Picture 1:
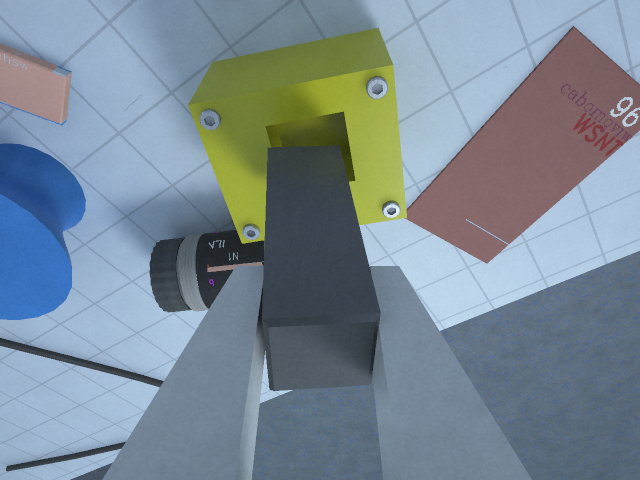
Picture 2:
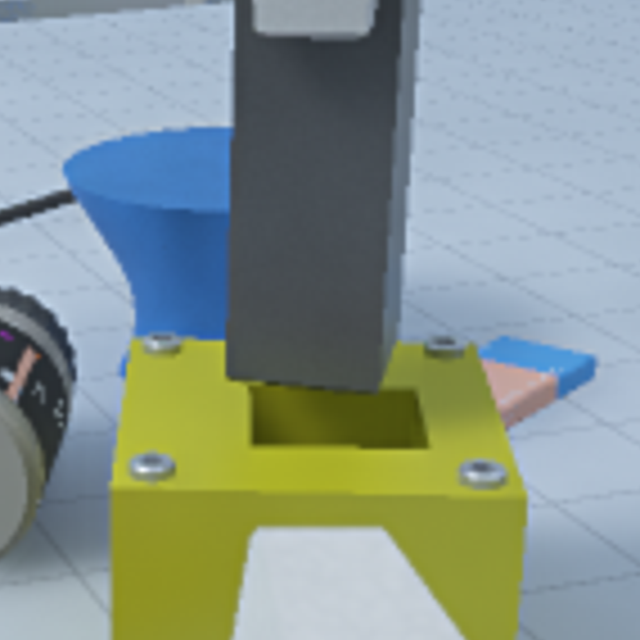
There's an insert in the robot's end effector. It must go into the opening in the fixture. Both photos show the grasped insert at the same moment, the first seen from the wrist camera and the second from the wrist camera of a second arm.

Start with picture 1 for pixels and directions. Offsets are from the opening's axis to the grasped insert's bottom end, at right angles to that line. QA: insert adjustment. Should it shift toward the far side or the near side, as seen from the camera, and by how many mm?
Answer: Near side, 4.1 mm
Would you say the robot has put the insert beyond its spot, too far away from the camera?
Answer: Yes
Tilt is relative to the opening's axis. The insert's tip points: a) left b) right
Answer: a
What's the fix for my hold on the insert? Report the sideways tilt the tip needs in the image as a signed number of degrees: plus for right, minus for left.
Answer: 4°
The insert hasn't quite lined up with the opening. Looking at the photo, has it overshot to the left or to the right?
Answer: It has overshot to the left.
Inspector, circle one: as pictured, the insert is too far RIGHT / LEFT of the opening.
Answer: Left
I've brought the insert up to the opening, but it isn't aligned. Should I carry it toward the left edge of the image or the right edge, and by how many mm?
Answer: The right edge, 2.4 mm
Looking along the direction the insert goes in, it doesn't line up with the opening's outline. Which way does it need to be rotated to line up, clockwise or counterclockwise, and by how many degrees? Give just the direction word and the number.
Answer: counterclockwise 11
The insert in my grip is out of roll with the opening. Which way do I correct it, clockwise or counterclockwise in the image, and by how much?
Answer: Counterclockwise, by 11°.
